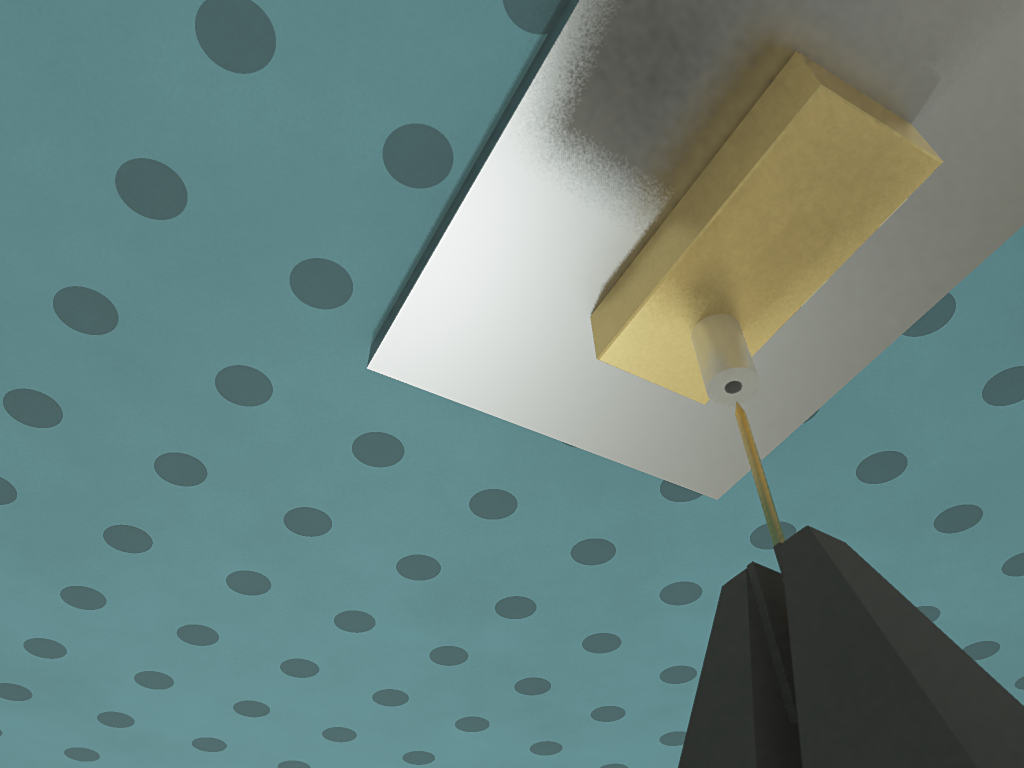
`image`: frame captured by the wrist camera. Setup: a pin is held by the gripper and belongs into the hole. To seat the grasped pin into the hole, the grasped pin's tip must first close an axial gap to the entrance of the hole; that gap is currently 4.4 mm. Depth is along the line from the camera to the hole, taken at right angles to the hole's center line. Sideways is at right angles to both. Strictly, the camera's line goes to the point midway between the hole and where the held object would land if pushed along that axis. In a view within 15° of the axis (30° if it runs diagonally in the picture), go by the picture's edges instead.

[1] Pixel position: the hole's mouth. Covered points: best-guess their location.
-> (733, 387)
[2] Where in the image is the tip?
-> (736, 402)
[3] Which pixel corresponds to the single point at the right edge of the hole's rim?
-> (742, 384)
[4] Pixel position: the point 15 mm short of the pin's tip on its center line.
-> (756, 466)
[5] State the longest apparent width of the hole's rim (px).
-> 18
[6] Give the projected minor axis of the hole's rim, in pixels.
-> 12
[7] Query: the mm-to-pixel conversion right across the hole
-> 5.6
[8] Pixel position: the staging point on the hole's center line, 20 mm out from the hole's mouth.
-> (759, 468)
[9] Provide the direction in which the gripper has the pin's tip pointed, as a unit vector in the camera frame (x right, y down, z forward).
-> [-0.02, -0.70, 0.71]
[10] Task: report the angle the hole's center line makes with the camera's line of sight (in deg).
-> 45.5
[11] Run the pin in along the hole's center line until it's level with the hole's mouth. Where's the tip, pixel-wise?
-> (731, 385)
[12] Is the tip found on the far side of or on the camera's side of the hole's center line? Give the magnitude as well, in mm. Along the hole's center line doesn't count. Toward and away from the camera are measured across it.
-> 0.5 mm to the camera's side
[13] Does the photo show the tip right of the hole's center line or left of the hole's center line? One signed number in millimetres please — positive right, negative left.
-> -0.2
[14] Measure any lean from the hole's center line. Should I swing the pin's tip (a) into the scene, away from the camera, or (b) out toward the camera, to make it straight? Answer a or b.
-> a
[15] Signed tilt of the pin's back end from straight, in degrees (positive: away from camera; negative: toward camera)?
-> +1.6°
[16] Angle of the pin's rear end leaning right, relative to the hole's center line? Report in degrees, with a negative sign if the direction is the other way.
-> -0.8
